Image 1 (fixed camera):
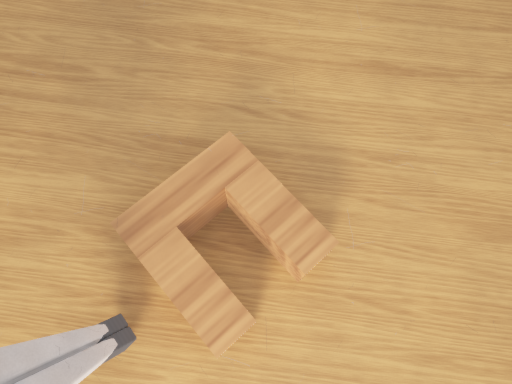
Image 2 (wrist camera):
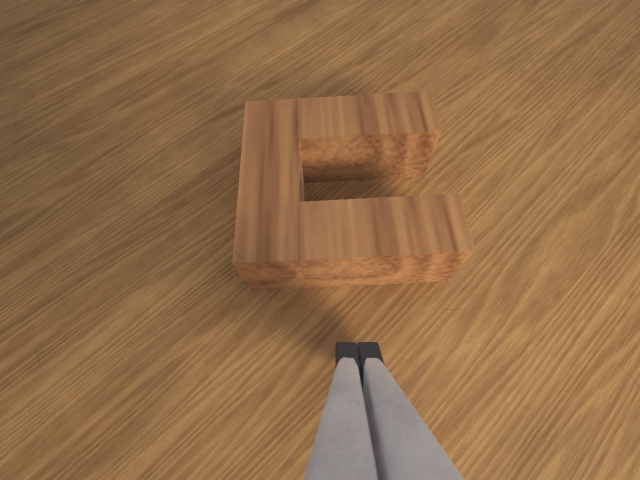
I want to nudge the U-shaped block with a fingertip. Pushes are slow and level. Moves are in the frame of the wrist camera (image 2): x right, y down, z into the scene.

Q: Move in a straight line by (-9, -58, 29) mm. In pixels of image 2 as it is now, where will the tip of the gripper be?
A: (331, 217)

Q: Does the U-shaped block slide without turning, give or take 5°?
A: Yes.
